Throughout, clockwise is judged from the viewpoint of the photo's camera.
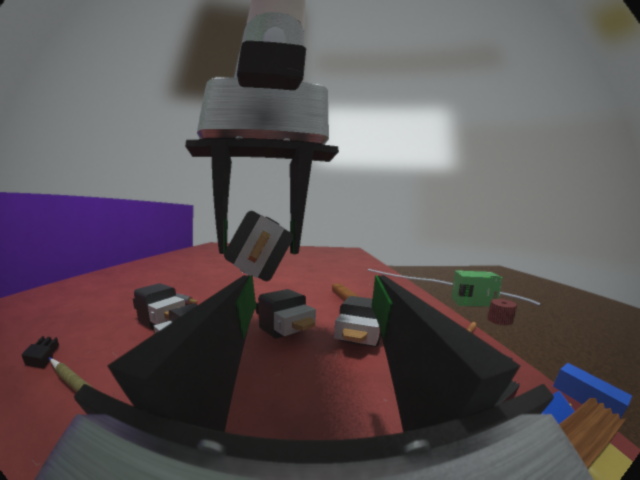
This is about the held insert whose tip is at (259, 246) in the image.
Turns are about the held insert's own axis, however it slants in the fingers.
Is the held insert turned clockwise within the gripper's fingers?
yes
